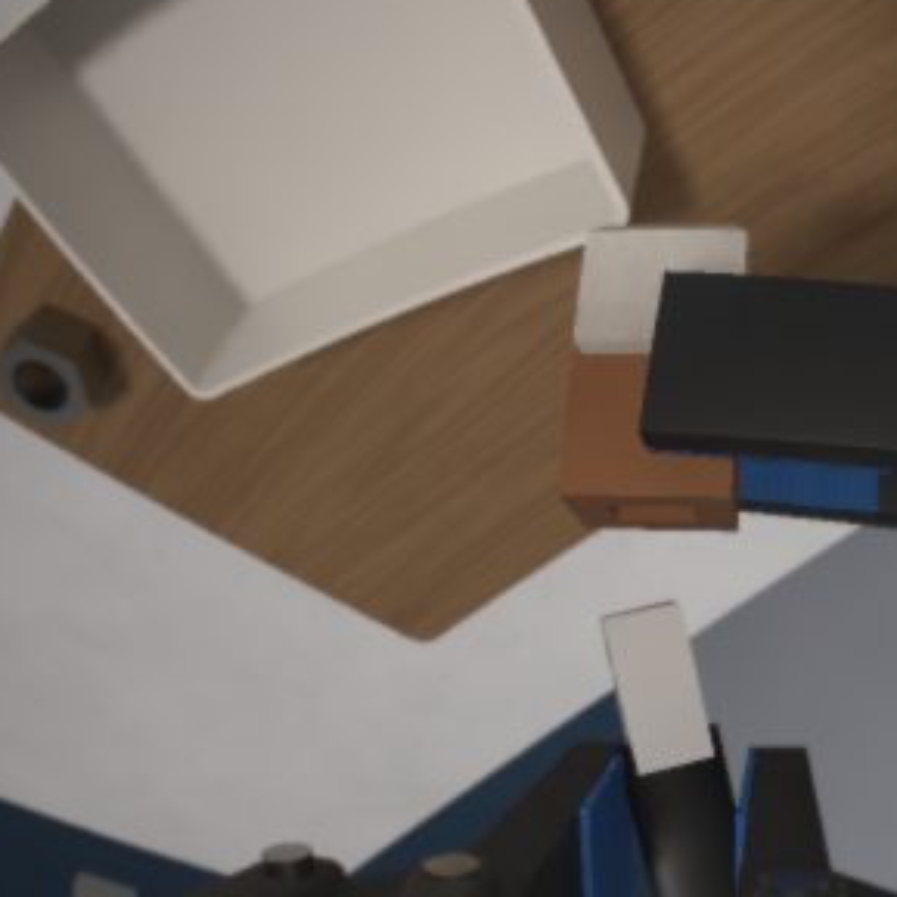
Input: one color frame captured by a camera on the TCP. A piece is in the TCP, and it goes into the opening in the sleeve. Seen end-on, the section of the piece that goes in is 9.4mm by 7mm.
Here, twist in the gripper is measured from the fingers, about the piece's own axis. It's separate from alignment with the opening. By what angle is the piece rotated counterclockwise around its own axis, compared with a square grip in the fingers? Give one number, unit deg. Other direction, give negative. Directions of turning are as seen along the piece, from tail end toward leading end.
-16

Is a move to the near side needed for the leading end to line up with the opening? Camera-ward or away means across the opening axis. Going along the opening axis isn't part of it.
Yes

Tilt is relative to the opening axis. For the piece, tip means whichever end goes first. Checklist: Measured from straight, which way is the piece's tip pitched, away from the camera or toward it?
The tip is pitched 12° toward the camera.

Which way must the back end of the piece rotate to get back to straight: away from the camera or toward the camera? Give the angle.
Toward the camera, 12°

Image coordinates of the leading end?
[638, 609]

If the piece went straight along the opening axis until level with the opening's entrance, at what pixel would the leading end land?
[643, 522]

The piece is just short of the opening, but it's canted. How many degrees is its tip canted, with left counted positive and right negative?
+15°

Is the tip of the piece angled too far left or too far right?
Too far left

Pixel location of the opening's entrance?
[653, 514]

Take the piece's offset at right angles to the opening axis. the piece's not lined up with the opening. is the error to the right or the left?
to the left

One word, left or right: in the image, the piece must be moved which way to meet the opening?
right

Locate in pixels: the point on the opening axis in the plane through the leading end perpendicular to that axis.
[648, 604]

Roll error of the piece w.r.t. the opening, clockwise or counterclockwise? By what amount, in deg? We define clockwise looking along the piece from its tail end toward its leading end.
14 degrees clockwise

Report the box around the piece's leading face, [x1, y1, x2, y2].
[600, 600, 678, 619]

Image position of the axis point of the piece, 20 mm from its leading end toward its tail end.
[674, 769]
